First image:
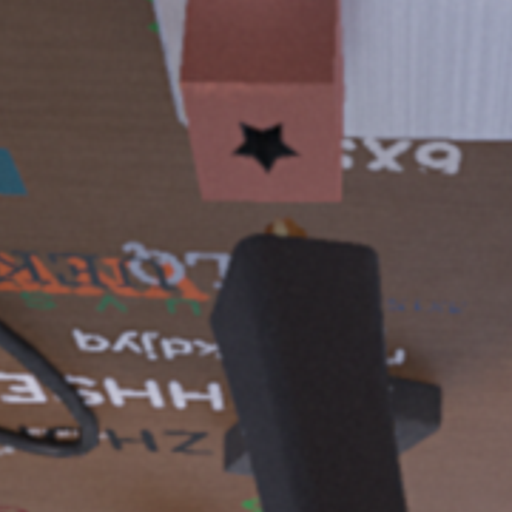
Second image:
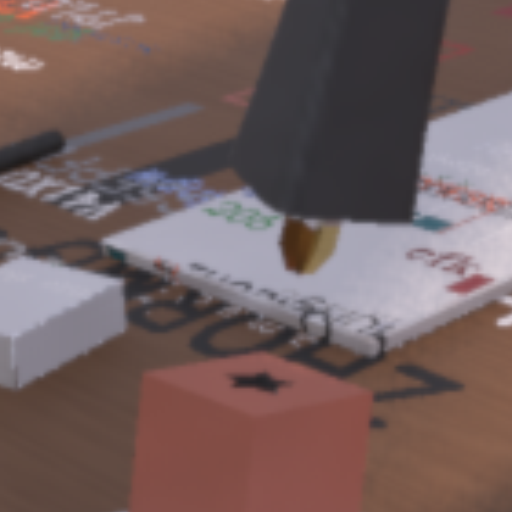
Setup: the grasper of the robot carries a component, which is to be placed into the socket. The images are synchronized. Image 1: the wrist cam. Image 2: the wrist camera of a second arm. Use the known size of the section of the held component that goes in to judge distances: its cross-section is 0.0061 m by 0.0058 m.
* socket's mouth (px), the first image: [264, 145]
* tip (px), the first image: [279, 224]
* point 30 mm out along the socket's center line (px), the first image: [250, 361]
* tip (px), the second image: [298, 271]
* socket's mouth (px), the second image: [258, 382]
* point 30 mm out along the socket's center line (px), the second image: [287, 108]
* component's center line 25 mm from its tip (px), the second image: [355, 51]
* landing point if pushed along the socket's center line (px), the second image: [286, 386]
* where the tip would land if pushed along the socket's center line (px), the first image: [285, 135]
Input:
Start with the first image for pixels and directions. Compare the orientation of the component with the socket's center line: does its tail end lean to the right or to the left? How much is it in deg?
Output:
right, 12°
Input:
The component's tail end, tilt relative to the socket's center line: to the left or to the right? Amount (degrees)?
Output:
right, 12°
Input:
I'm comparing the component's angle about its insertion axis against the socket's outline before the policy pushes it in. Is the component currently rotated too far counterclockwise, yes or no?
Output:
No.
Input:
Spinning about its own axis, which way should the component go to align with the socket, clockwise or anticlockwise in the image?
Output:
It should go anticlockwise.
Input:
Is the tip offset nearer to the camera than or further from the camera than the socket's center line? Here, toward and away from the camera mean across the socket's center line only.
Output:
nearer
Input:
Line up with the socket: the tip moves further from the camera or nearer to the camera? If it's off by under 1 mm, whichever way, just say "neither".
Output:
further
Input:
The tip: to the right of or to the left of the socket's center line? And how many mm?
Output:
right, 2 mm
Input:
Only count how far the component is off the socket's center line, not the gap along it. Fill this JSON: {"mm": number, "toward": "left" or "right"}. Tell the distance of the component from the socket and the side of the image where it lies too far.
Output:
{"mm": 2, "toward": "right"}
